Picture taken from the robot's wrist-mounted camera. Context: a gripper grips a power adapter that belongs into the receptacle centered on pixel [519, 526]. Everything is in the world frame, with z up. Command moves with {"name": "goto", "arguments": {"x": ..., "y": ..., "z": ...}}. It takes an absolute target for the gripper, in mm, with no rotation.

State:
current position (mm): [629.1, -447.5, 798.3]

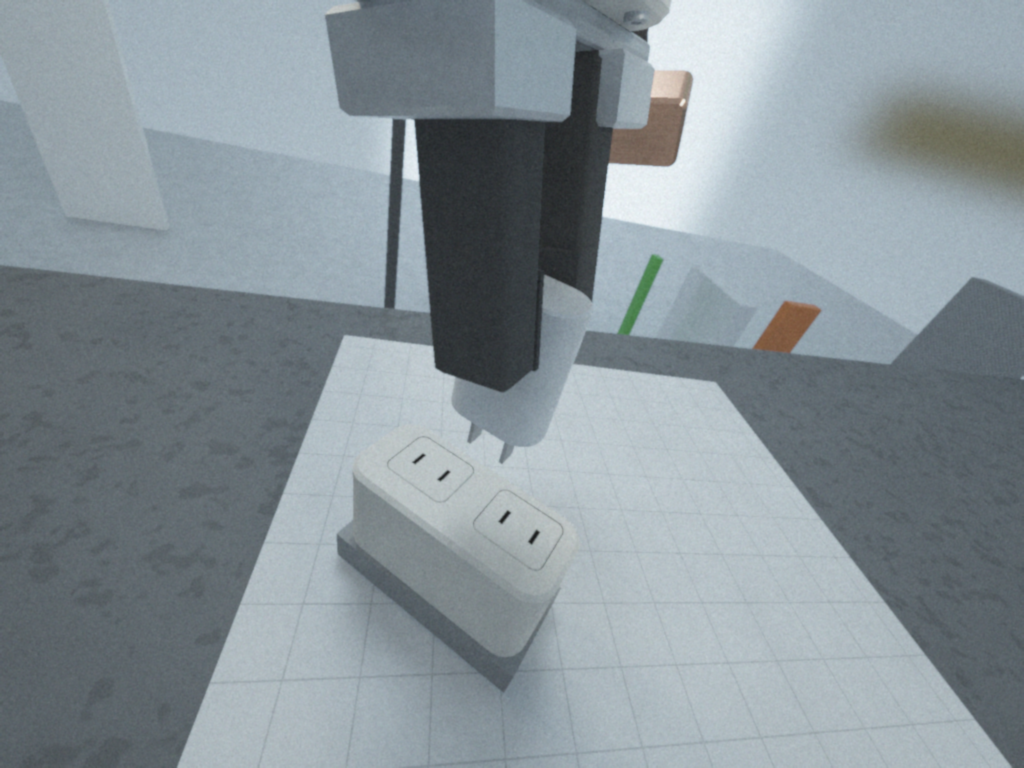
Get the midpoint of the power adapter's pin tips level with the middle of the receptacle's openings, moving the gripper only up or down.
{"name": "goto", "arguments": {"x": 629.1, "y": -447.5, "z": 769.2}}
